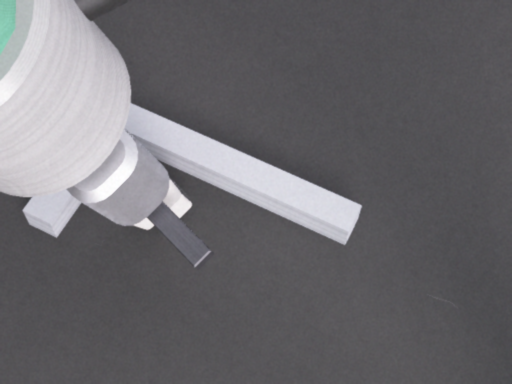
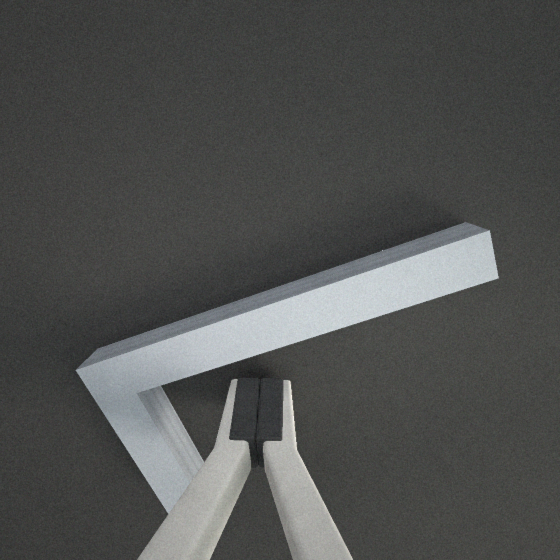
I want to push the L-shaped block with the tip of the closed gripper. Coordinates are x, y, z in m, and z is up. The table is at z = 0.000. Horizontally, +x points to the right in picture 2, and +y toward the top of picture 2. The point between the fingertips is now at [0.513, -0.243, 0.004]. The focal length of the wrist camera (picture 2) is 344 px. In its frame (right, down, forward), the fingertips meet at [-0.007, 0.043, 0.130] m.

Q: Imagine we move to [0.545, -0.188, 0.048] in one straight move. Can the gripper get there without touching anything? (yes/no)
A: yes

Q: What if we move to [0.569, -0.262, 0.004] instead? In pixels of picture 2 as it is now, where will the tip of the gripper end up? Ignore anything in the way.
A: [404, 436]
